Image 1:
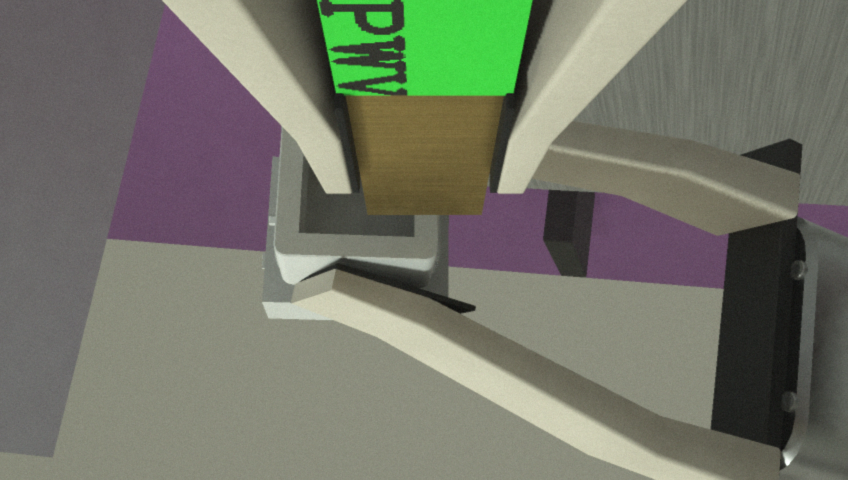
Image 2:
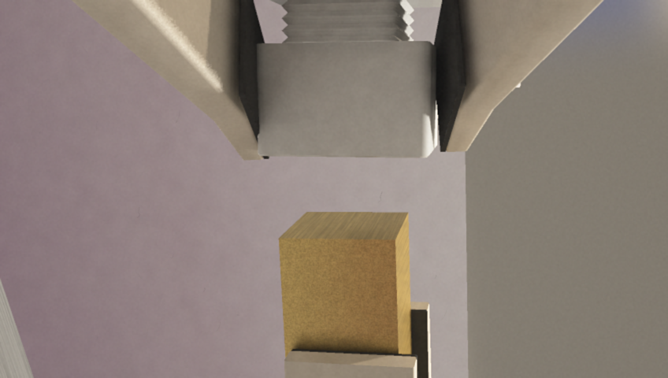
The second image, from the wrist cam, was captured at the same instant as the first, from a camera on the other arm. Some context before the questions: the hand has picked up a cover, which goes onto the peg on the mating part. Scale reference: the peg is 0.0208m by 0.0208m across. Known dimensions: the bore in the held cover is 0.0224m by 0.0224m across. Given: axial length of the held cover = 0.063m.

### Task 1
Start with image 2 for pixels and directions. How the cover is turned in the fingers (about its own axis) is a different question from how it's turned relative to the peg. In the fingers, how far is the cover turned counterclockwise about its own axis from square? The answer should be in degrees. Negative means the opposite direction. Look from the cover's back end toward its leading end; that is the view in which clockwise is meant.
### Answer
-10

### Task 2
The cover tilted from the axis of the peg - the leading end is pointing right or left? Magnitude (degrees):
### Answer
2° left

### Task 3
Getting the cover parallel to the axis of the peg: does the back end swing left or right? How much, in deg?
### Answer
2° left

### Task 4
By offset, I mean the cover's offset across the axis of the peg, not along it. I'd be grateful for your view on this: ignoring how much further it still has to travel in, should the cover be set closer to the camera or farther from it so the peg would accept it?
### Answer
closer

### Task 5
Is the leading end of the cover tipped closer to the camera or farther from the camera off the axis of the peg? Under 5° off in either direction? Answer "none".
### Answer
none

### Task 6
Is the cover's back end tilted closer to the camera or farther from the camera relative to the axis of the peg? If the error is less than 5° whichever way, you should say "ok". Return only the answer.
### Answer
ok

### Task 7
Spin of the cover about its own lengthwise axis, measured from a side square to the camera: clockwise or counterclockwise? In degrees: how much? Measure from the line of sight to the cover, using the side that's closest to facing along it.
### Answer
9° clockwise
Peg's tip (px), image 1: [424, 161]
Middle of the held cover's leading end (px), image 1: [358, 181]
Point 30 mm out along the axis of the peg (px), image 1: [424, 212]
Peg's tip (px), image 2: [347, 224]
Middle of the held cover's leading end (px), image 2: [353, 150]
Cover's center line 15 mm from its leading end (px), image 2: [353, 75]
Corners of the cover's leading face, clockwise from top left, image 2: [254, 156], [296, 144], [437, 145], [427, 158]
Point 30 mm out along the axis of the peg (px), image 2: [340, 62]
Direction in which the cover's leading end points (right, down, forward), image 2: [0.00, 0.99, 0.12]
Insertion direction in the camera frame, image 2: [0.04, 0.98, 0.18]
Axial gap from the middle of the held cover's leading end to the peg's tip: 12.1 mm
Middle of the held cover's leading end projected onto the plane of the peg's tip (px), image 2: [356, 208]
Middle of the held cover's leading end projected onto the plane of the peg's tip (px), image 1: [354, 158]

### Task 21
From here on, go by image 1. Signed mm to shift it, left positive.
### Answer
-12.9 mm

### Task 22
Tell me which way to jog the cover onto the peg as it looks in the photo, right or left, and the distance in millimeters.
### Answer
Right, 12.9 millimeters
